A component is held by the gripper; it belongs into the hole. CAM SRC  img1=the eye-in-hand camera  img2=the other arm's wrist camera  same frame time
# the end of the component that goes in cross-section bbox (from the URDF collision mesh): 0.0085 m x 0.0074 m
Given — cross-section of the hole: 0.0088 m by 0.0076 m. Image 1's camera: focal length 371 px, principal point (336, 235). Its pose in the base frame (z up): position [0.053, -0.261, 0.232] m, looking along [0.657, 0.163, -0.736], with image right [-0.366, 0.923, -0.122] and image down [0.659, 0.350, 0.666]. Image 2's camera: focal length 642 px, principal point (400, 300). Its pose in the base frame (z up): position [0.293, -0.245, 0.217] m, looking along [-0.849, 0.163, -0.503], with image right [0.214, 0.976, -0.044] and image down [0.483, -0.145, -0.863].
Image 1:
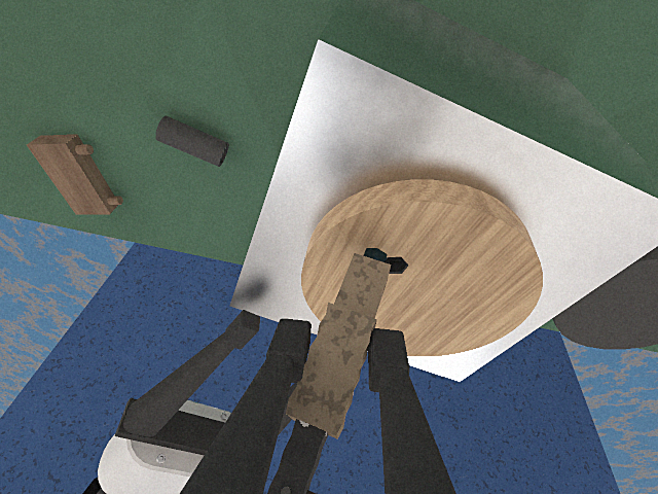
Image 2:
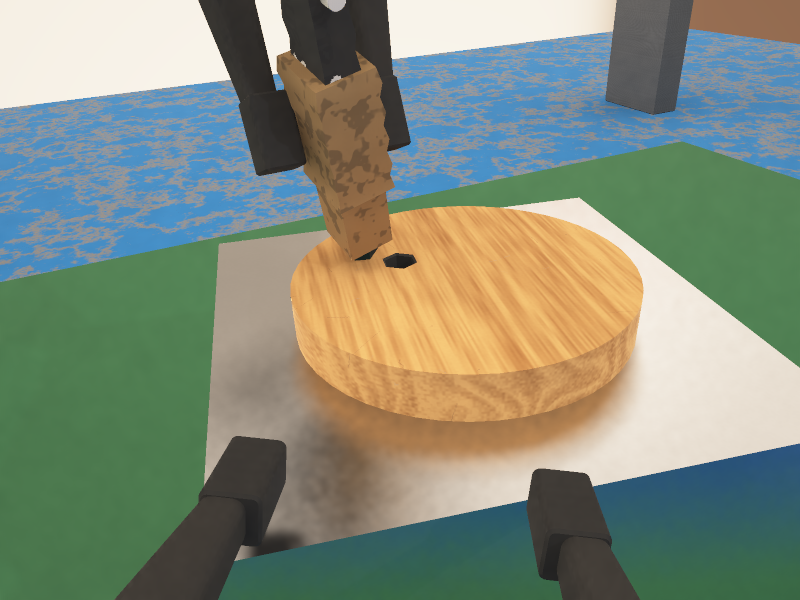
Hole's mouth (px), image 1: (394, 265)
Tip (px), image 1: (376, 253)
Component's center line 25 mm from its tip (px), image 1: (352, 320)
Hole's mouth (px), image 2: (399, 260)
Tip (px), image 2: (362, 250)
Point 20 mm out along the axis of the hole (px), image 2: (396, 190)
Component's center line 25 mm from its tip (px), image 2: (348, 180)
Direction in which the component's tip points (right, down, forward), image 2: [0.09, 0.62, 0.78]
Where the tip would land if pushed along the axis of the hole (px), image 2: (363, 258)
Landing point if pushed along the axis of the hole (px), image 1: (376, 248)

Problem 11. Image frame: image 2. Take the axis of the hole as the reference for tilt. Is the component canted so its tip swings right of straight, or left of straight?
Right

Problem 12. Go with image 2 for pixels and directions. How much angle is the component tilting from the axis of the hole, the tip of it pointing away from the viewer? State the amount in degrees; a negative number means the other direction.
21

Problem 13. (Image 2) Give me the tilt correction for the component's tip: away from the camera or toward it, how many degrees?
Toward the camera, 21°

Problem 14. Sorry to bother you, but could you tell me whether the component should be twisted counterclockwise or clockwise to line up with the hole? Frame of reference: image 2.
Clockwise

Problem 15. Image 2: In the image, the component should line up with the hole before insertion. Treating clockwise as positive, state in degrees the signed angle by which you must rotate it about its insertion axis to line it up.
+19°

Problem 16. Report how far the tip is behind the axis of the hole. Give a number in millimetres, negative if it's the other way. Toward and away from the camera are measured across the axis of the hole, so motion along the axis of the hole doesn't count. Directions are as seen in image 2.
3

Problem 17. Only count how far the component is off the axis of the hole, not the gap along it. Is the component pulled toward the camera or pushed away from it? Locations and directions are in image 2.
pushed

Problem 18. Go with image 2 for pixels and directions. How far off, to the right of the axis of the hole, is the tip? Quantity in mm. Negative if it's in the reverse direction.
-10

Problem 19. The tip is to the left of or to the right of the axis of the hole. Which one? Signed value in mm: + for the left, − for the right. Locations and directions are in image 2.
10

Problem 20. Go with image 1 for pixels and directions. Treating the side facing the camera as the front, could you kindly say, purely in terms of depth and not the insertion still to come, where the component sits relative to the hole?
In front of it

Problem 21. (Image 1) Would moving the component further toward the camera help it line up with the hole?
No
